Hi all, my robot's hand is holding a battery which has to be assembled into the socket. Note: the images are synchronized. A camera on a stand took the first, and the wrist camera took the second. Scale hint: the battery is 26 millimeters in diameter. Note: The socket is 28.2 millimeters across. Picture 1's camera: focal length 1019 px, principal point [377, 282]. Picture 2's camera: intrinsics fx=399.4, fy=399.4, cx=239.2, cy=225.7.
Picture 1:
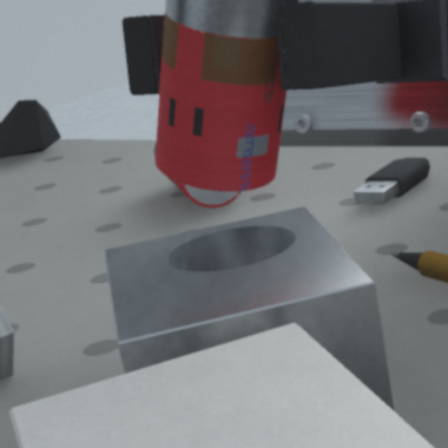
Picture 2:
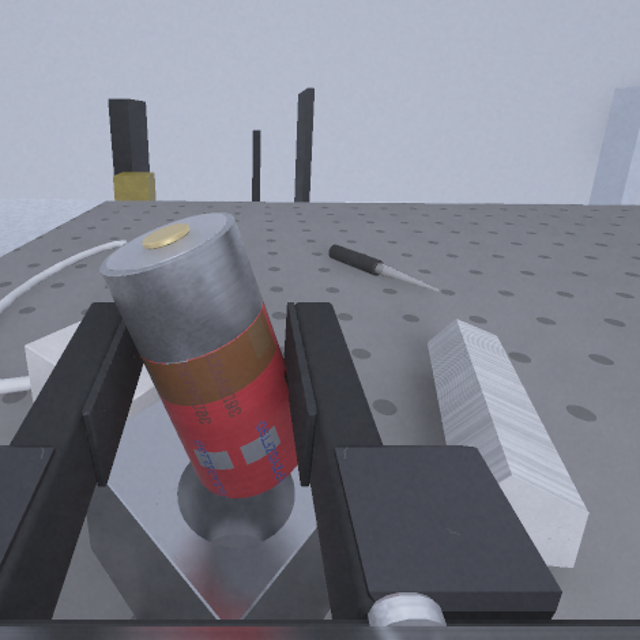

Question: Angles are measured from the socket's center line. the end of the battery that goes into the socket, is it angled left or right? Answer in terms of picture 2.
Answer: right
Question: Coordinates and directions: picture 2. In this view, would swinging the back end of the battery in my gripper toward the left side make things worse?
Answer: Yes
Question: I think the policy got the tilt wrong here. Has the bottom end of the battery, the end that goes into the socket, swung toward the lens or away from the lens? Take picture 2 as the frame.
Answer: away
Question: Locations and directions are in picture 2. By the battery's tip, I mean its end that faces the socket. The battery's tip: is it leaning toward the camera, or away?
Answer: away
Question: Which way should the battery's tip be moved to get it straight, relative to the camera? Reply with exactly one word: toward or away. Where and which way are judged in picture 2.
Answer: toward
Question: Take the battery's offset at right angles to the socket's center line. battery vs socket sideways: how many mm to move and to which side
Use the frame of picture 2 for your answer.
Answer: 3.3 mm, left
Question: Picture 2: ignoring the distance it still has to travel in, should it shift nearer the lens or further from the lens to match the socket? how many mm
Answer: further from the lens, 3.9 mm
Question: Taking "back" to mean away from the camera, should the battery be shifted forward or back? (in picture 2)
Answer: back
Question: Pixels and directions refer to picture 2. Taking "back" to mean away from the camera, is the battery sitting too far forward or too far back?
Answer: too far forward
